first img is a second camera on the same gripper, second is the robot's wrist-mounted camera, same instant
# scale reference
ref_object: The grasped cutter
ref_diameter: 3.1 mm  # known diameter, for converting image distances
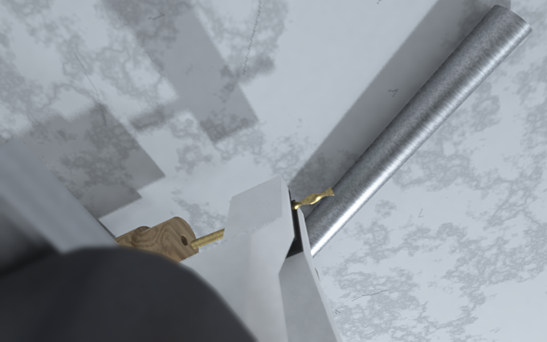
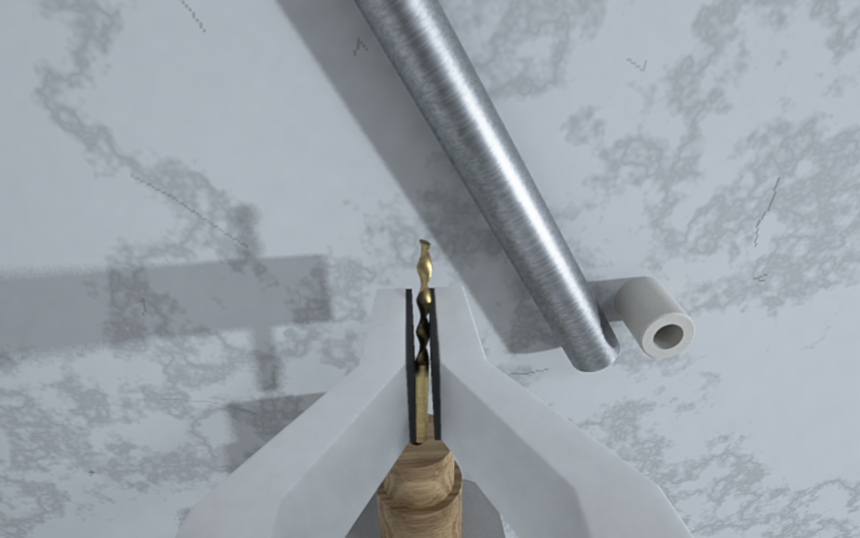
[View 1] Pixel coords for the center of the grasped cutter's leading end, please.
[192, 245]
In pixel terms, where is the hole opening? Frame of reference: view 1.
[184, 240]
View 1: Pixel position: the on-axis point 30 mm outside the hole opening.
[259, 207]
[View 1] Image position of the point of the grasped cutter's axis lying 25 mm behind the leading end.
[257, 219]
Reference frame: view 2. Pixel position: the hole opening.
[416, 438]
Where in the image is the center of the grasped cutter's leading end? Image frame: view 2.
[420, 439]
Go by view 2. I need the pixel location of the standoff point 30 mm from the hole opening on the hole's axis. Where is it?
[411, 338]
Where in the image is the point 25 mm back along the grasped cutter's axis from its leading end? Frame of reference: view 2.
[422, 353]
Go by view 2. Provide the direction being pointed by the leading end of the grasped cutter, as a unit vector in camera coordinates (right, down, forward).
[-0.02, 0.88, 0.48]
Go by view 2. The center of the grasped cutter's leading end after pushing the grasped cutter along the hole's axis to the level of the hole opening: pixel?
[421, 449]
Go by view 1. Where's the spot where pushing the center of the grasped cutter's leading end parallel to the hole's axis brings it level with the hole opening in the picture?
[184, 248]
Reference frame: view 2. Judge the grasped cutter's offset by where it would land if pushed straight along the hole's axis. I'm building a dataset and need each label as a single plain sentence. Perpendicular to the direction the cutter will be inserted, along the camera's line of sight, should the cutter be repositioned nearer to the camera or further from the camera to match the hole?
It should be repositioned further from the camera.
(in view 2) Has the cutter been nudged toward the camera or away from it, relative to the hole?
Toward it
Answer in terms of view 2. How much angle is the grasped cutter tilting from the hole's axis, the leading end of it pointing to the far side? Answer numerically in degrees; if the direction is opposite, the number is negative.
0
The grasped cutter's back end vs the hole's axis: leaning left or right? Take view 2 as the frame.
right
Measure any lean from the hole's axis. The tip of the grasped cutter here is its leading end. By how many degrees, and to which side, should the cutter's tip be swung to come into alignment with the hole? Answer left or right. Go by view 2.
3 degrees, right
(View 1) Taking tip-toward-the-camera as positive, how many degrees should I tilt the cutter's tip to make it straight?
-2 degrees
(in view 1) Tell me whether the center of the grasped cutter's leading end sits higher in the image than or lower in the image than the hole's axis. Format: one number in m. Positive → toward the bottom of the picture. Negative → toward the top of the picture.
0.0027
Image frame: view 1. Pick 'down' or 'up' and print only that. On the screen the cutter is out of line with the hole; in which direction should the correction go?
up
